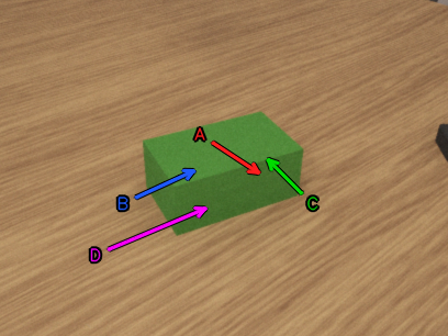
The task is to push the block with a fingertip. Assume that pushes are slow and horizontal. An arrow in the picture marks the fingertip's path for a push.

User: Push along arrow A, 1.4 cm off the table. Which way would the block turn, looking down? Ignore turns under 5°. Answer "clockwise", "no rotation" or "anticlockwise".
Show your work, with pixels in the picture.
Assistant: The push goes from [213, 142] to [258, 172].
In the picture, it goes mostly right.
The center of mass is at [222, 168]. Projected to the push's height, it's at [222, 177].
The push's line passes above the center of mass.
Pushing right, above the center of mass, turns it clockwise.
Answer: clockwise
